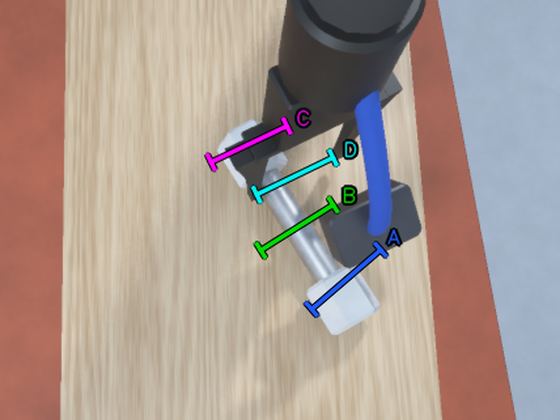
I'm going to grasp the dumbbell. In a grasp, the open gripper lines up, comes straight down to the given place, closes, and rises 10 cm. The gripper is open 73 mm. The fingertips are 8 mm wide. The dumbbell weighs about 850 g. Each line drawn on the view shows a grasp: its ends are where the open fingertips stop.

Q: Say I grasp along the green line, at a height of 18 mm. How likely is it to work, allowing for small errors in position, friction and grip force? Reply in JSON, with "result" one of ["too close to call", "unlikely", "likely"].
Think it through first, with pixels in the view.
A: Open fingertips: [260, 250] and [333, 204]
Way in: clear.
The fingers overlap it by 15 mm from their tips.
Width at the pads: 23 mm
Once gripped, the pads press on it head-on.
Weight: about 850 g
Center of mass: [297, 225], 1 mm horizontally from the middle of where it's gripped
The pads can hold that.
Answer: {"result": "likely"}
